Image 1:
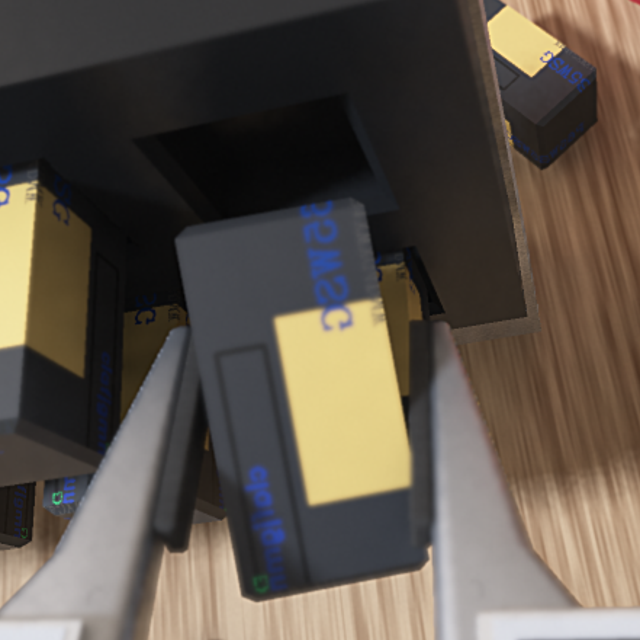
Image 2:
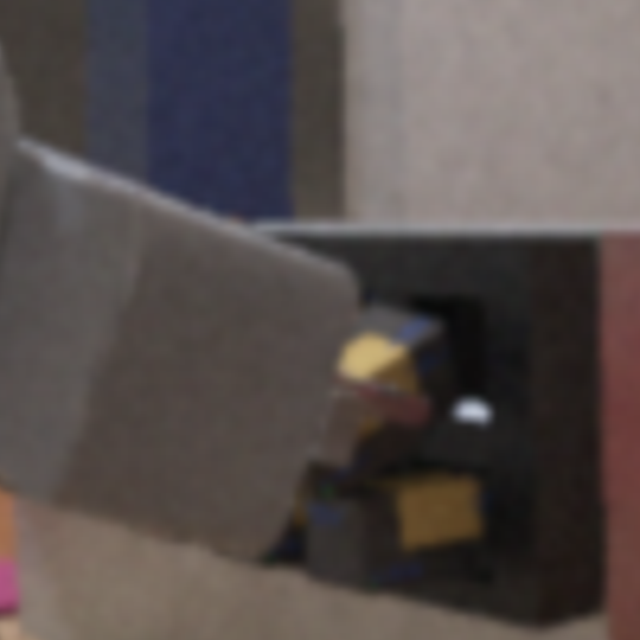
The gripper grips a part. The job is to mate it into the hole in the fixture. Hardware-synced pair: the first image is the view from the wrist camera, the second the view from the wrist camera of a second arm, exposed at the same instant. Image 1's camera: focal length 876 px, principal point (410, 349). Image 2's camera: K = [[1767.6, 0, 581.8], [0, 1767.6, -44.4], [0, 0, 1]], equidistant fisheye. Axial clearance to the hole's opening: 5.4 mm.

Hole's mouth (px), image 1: (276, 177)
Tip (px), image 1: (278, 225)
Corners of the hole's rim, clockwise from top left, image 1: (151, 144), (337, 104), (384, 205), (228, 235)
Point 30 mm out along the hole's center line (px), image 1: (288, 480)
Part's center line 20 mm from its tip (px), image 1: (317, 433)
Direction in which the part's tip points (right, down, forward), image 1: [-0.18, -0.98, 0.00]
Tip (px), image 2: (420, 355)
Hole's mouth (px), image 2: (445, 353)
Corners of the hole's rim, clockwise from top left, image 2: (410, 300), (479, 303), (481, 409), (413, 401)
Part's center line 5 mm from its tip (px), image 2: (399, 369)
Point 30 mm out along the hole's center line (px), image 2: (300, 367)
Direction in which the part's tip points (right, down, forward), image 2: [0.63, -0.30, 0.72]
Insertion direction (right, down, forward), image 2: [0.70, 0.08, 0.71]
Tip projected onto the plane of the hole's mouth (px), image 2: (445, 353)
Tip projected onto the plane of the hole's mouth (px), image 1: (276, 176)

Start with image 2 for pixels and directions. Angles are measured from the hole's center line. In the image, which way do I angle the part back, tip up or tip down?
Tip down

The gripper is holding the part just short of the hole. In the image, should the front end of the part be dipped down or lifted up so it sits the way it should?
down

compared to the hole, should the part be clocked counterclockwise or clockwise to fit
counterclockwise

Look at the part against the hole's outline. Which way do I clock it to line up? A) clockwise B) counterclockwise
B

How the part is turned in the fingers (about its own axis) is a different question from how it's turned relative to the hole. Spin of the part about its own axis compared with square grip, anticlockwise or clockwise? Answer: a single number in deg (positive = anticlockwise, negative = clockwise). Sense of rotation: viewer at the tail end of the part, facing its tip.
-3
